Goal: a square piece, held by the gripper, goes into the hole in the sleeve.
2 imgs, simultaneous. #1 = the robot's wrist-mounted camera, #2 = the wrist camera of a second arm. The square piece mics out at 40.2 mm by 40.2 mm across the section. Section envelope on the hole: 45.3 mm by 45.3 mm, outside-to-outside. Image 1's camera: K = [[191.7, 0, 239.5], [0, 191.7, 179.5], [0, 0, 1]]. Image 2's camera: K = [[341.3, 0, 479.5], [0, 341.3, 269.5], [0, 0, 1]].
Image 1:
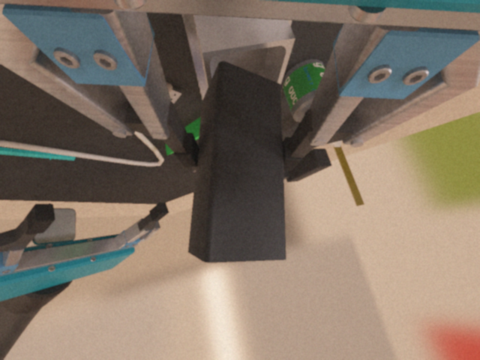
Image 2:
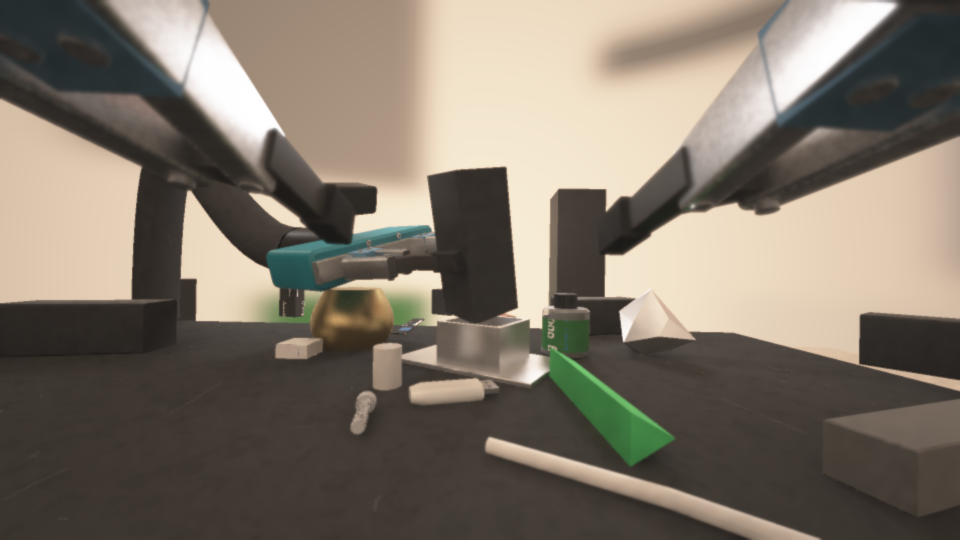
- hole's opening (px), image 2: [485, 319]
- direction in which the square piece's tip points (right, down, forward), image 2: [0.10, 0.97, 0.23]
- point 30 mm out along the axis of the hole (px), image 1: [258, 120]
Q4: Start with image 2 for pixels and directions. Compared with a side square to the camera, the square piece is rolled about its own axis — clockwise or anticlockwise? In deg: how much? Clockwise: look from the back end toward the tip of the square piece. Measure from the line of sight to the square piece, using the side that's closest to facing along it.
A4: anticlockwise, 35 deg
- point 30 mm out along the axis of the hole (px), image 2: [485, 280]
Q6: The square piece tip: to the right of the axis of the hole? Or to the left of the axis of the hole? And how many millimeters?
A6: left, 3 mm
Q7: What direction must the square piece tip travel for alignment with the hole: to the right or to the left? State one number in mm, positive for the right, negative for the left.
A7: 3
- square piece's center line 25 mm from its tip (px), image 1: [237, 129]
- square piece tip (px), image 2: [481, 309]
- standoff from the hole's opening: 9 mm
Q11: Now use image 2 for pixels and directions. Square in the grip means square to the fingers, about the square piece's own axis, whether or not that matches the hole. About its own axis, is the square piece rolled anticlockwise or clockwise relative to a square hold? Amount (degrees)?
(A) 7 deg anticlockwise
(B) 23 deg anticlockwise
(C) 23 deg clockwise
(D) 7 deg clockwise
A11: C
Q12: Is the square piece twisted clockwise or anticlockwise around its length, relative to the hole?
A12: clockwise
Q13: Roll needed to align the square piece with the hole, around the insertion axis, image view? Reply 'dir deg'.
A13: ccw 23
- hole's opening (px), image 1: [246, 81]
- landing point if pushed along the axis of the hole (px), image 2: [481, 321]
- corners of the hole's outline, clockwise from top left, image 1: [208, 56], [288, 44], [272, 98], [216, 109]
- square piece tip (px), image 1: [239, 94]
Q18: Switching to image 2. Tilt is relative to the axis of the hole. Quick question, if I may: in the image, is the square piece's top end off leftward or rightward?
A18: It is off 7° leftward.
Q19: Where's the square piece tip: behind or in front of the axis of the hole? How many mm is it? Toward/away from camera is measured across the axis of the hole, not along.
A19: in front, 6 mm
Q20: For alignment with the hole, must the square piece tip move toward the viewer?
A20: no
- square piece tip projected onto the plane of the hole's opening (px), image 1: [236, 84]
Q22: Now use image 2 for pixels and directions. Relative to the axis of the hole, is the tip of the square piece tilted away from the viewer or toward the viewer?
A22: away
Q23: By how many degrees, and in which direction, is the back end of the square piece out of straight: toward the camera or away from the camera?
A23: 13°, toward the camera
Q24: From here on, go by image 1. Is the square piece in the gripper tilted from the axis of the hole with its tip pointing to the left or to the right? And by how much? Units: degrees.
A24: right, 15 deg
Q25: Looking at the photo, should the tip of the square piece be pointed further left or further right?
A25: It should be pointed further left.
